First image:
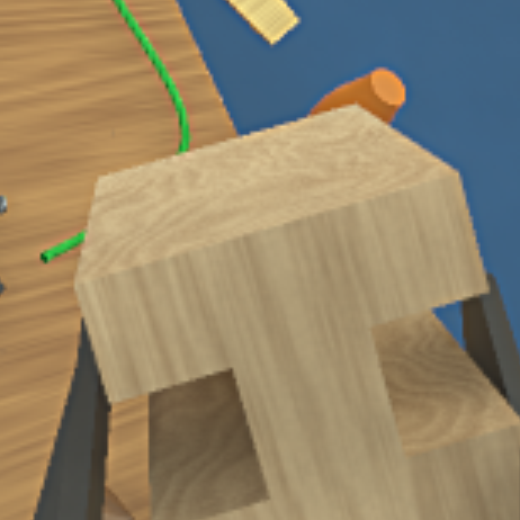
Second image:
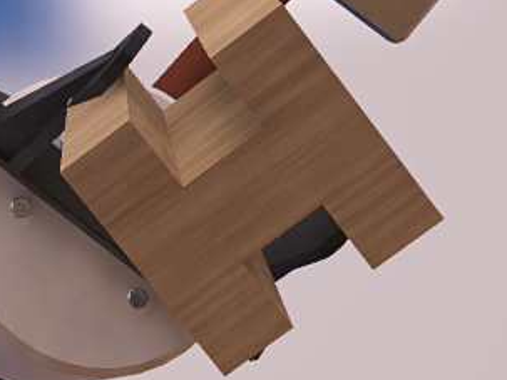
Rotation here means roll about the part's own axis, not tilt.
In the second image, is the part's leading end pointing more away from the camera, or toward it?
Toward
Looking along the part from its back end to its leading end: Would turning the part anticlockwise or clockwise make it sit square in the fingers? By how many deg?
14° clockwise
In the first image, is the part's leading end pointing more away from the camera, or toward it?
Away
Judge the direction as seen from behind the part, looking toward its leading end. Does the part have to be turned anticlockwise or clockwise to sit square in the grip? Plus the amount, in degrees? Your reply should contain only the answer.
14° clockwise
